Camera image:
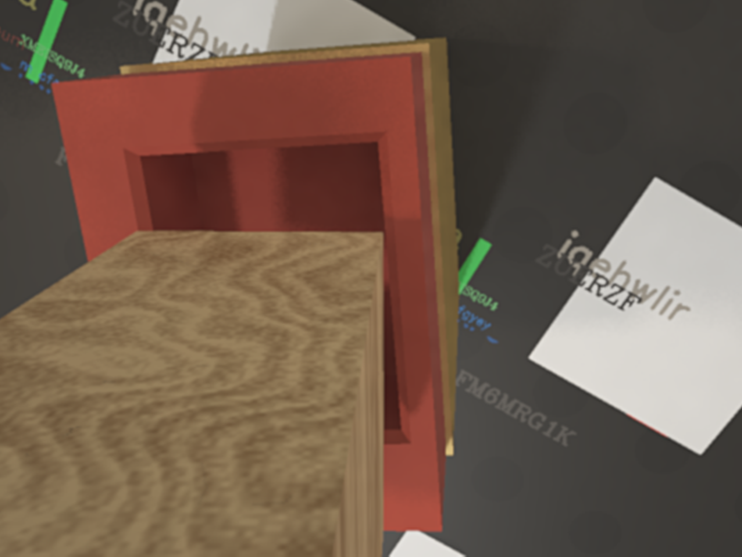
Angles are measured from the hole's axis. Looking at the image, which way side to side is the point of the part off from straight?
Left

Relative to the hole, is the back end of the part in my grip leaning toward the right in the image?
Yes

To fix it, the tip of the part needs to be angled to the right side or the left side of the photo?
It needs to be angled to the right side.

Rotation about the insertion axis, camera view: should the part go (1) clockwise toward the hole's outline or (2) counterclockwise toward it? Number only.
2

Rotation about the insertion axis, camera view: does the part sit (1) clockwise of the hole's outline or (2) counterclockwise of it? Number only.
1

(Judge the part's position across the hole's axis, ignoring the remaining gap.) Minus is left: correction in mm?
-2 mm

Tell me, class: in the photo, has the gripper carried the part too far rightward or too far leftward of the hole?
It has carried it too far rightward.

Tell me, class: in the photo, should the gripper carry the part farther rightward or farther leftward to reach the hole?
It should carry it farther leftward.

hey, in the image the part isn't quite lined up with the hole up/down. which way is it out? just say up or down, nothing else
down

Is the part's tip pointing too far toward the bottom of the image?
Yes

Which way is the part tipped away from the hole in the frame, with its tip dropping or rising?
dropping
